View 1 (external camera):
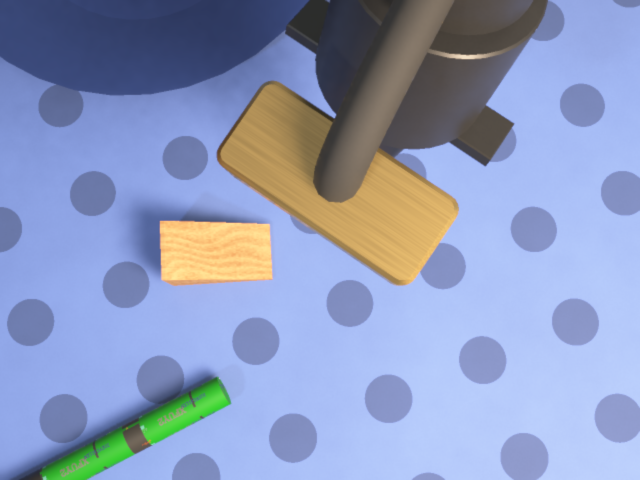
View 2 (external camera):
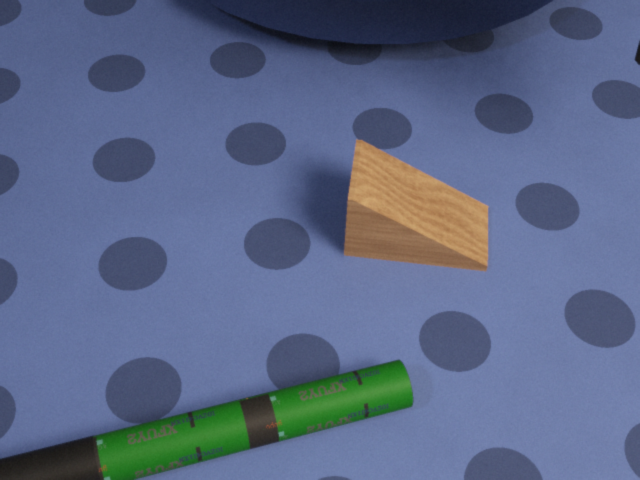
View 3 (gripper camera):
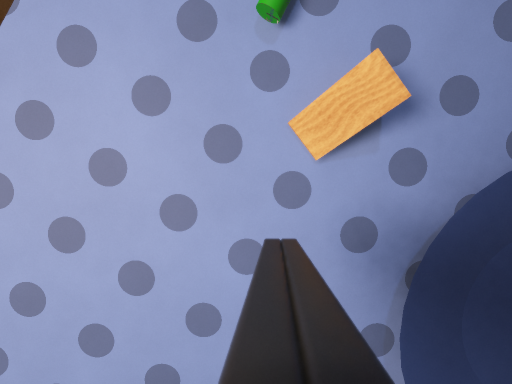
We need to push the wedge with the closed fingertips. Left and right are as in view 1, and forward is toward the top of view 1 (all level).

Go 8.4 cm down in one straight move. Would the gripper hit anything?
Yes
